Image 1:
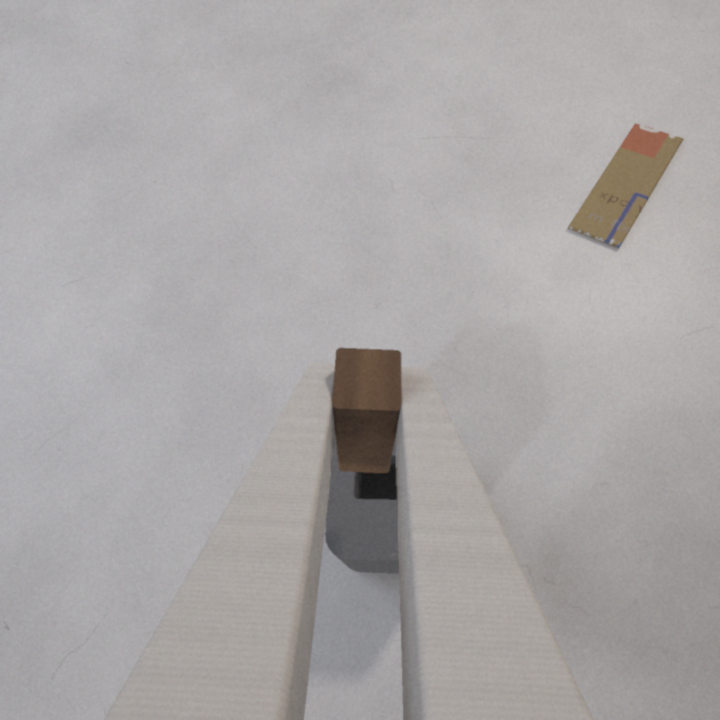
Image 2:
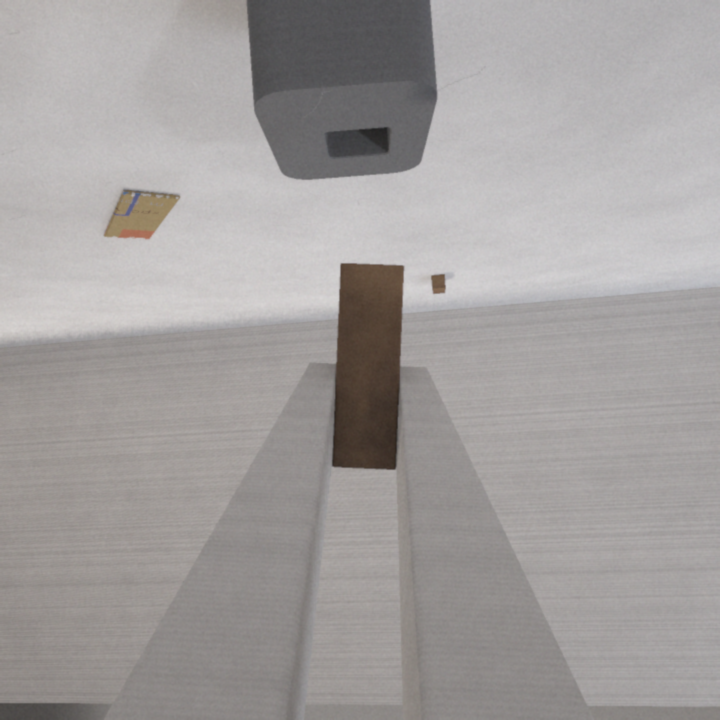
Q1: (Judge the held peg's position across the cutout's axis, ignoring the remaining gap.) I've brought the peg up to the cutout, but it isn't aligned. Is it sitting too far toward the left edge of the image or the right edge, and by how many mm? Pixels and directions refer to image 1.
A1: The left edge, 0.6 mm

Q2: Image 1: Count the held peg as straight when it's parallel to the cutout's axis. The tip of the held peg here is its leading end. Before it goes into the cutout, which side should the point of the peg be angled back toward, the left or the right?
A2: It should be angled back toward the right.

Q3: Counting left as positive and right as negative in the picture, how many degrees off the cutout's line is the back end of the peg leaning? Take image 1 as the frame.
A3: -6°

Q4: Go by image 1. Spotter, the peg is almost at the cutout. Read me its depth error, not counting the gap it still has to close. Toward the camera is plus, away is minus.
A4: -0.7 mm

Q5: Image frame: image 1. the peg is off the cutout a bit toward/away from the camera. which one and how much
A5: away, 0.7 mm
